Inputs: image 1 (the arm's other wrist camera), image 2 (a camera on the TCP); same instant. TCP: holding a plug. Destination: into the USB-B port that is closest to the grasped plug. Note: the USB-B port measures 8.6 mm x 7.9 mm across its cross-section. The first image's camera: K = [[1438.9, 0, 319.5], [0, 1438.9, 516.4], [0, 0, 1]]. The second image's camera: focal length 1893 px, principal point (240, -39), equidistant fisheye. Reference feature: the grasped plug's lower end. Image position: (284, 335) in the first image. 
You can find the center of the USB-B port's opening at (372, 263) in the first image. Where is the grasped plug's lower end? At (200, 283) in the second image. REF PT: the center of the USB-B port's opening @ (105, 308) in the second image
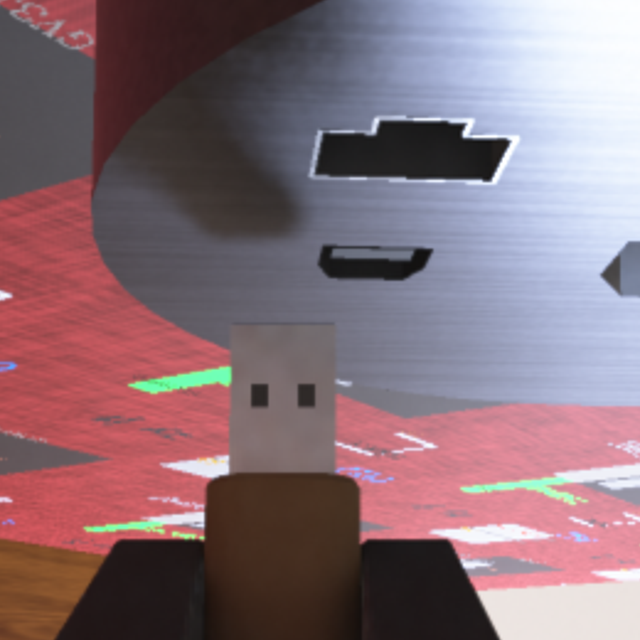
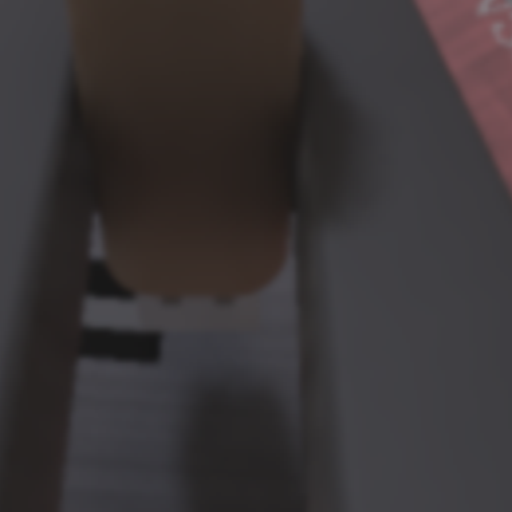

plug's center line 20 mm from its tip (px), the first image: (283, 590)
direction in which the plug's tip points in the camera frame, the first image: [0.00, -0.99, 0.15]
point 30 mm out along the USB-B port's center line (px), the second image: (72, 107)
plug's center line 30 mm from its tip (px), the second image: (190, 64)
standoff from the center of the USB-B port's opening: 6 mm
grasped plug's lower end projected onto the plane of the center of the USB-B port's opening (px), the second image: (202, 317)
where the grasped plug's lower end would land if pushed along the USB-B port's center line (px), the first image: (284, 261)
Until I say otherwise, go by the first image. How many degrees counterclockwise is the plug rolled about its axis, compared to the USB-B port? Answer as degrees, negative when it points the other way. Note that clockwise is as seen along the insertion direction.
5
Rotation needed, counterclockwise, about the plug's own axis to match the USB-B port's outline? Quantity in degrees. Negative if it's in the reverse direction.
-5
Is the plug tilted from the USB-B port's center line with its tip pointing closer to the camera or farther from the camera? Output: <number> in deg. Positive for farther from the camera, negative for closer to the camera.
0
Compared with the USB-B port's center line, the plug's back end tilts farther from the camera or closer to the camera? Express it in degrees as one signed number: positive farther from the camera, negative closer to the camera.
0
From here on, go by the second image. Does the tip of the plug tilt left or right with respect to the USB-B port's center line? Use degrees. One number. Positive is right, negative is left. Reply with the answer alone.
0
